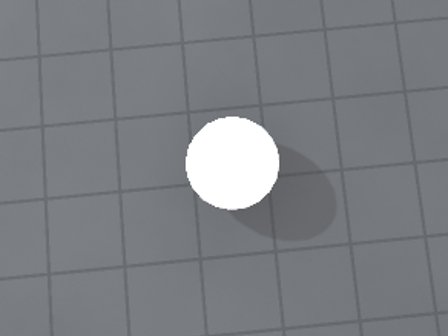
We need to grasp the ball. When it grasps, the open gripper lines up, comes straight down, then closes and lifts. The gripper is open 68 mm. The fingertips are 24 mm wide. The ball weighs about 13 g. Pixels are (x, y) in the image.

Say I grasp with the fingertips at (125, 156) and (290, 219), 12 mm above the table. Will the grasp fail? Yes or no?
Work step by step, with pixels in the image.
Way in: clear.
The fingers overlap it by 23 mm from their tips.
Width at the pads: 34 mm
Once gripped, the pads press on it head-on.
Weight: about 13 g
Center of mass: (232, 163), 9 mm horizontally from the middle of where it's gripped
The pads can hold that.
Answer: No
